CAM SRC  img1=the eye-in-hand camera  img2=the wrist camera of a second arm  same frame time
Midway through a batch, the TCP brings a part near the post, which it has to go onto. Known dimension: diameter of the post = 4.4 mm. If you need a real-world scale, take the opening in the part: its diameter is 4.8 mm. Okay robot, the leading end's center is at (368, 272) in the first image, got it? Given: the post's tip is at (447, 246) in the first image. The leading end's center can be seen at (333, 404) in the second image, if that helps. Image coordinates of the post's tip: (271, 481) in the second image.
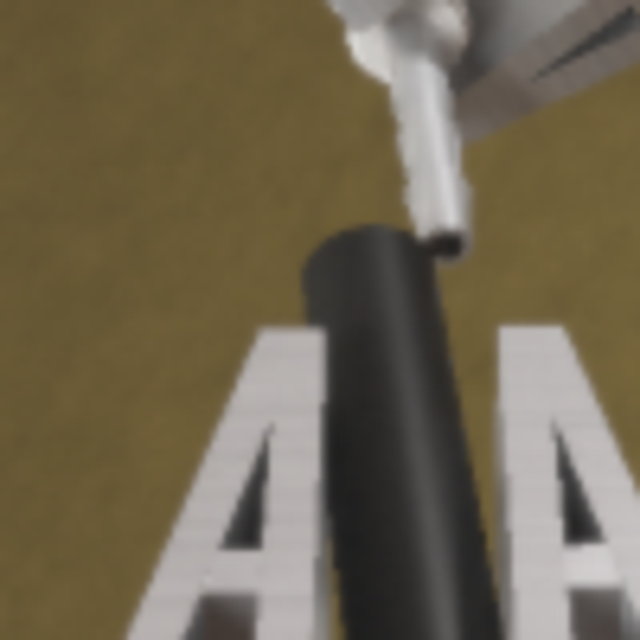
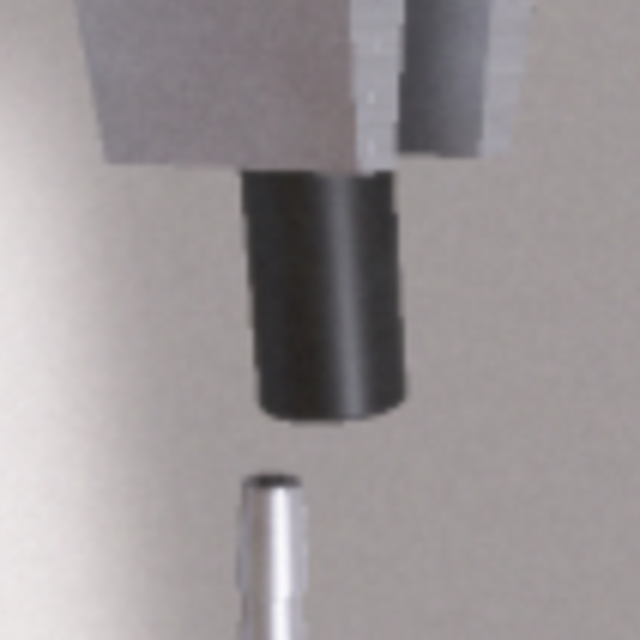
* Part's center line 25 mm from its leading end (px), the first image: (412, 568)
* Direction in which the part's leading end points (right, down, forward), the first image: [-0.15, -0.60, 0.79]
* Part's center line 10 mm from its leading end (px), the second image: (321, 234)
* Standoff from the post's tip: 3 mm
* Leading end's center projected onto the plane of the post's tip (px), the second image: (332, 459)
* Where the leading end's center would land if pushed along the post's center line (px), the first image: (364, 242)
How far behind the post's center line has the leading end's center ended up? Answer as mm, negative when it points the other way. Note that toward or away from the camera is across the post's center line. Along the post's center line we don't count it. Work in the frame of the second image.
4
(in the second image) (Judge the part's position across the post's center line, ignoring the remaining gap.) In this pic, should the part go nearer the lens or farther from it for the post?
Nearer
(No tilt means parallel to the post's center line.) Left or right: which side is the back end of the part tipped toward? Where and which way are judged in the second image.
Left
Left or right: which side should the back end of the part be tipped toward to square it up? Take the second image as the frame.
Right
